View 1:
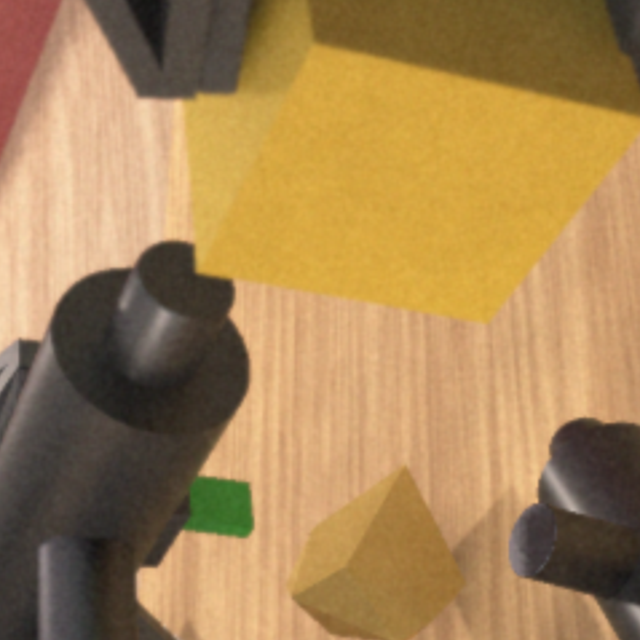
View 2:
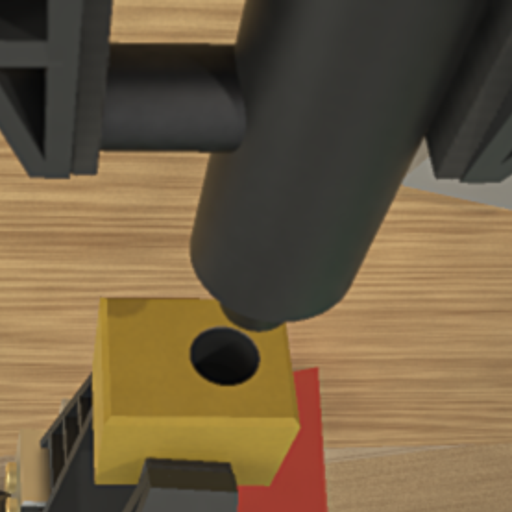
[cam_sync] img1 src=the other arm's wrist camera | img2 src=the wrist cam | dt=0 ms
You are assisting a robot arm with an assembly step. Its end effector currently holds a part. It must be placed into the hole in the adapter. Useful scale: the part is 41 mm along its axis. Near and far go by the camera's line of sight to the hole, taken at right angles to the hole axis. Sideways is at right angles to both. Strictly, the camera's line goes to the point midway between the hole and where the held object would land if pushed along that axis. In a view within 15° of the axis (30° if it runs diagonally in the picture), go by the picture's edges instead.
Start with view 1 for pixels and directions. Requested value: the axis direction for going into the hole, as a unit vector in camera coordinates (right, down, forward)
[0.28, -0.52, -0.81]

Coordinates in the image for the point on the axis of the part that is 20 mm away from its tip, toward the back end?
x=104, y=444

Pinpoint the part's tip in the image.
x=187, y=278

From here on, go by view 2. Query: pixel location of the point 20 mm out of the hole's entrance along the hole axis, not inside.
x=262, y=242

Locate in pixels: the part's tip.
x=254, y=302

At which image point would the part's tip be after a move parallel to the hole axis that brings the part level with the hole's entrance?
x=227, y=378

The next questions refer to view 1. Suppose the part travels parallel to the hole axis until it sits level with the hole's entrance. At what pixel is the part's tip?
x=267, y=119

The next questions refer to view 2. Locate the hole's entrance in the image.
x=224, y=355

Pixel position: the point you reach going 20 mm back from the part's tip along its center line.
x=306, y=156

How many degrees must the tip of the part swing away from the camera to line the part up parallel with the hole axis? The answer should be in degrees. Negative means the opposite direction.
0

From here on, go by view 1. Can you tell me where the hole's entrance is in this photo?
x=314, y=130

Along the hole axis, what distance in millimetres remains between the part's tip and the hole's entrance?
14 mm

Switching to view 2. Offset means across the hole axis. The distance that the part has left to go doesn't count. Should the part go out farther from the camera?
Yes

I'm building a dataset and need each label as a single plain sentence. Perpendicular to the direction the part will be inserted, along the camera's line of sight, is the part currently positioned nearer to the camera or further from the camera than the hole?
It is positioned nearer to the camera.

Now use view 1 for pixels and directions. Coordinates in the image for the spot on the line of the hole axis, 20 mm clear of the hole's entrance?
x=201, y=338
